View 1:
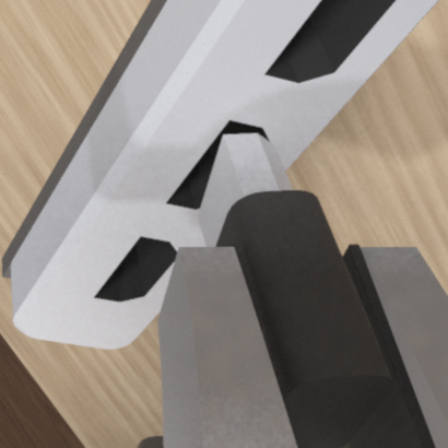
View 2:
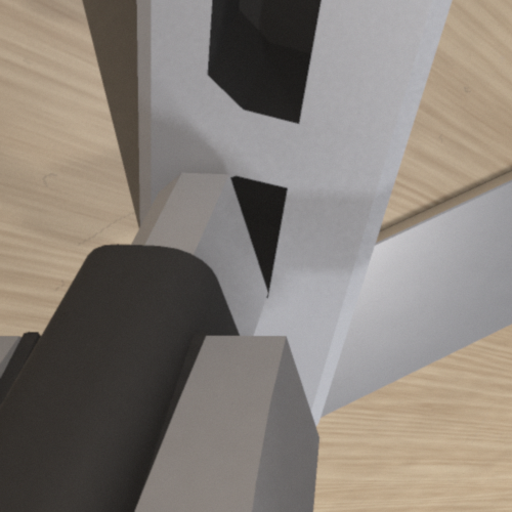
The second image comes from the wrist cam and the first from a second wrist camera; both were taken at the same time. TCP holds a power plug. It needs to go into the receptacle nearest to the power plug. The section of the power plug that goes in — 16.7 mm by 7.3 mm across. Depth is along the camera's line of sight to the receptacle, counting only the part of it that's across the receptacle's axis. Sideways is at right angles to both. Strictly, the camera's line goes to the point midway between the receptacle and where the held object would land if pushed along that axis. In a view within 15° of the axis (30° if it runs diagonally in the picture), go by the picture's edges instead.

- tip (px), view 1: [236, 175]
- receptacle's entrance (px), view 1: [221, 169]
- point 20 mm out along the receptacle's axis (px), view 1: [258, 300]
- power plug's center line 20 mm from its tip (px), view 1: [280, 306]
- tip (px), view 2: [214, 235]
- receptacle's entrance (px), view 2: [237, 238]
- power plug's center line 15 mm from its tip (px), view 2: [159, 361]
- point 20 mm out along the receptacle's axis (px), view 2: [176, 416]
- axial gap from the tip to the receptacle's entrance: 0.3 mm
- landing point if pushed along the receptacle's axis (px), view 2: [215, 232]
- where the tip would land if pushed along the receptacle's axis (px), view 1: [235, 173]

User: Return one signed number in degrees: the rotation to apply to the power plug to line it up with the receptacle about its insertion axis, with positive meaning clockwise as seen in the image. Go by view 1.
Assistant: 18

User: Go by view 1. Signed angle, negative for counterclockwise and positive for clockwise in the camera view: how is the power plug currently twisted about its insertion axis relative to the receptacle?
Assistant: -18°

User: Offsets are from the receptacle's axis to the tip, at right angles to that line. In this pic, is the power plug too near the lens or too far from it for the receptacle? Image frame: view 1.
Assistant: Too far

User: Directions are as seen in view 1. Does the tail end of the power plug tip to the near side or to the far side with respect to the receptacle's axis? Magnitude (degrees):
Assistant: far side, 1°

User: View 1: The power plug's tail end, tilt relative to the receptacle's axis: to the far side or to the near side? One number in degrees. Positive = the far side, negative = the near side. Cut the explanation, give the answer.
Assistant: 1
